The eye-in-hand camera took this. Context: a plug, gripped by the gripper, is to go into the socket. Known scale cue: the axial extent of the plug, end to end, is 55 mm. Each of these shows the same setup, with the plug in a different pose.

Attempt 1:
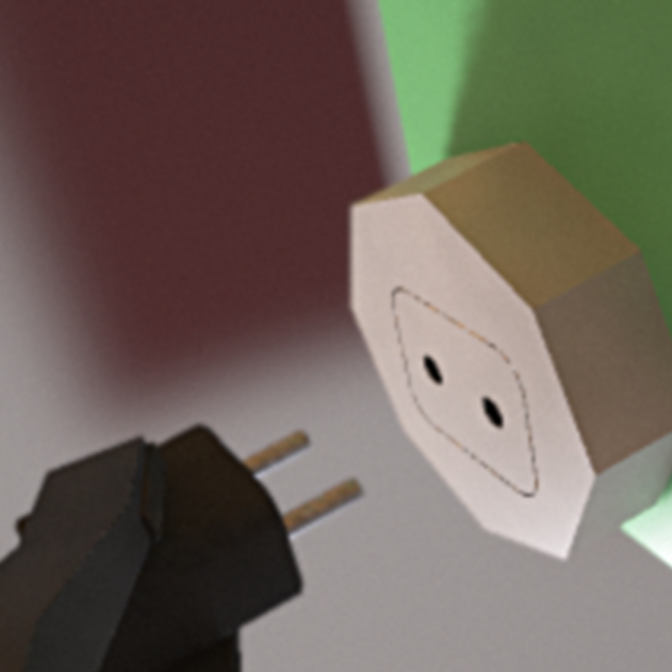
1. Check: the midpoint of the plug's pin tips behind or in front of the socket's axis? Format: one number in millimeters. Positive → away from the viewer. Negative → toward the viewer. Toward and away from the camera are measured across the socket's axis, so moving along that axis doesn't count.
0.5

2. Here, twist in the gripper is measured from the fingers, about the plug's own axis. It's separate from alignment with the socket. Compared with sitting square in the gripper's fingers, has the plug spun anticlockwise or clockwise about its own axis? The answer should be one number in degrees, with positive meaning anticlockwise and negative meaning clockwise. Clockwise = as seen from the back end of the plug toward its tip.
-14

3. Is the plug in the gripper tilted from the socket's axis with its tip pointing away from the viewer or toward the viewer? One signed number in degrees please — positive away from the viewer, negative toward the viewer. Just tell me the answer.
0

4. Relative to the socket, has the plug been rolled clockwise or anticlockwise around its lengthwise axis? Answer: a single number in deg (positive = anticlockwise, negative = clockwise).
0

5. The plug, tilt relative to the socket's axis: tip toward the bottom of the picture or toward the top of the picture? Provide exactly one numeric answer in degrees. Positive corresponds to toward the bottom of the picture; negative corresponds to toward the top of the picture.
0

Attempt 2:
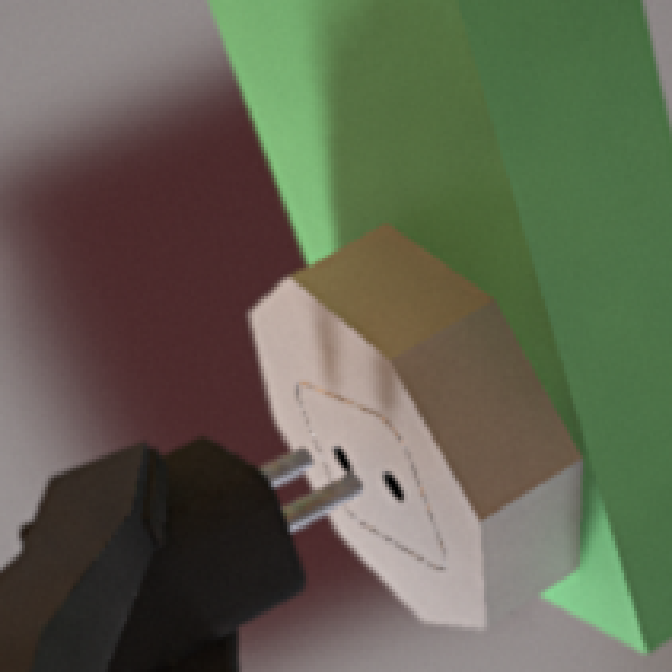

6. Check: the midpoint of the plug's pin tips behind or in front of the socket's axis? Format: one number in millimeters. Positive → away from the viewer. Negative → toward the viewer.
-2.0

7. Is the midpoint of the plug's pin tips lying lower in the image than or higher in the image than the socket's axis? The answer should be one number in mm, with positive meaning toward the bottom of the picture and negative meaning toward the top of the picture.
-3.9

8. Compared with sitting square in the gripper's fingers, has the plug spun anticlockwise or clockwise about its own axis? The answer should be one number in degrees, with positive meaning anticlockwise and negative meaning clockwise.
0

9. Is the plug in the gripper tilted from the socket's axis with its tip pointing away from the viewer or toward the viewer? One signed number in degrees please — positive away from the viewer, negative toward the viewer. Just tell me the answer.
2

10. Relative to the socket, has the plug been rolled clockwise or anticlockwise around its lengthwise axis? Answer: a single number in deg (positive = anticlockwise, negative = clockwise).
0

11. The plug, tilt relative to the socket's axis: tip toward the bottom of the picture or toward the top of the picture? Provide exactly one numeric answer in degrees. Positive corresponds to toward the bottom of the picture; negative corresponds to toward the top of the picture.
3
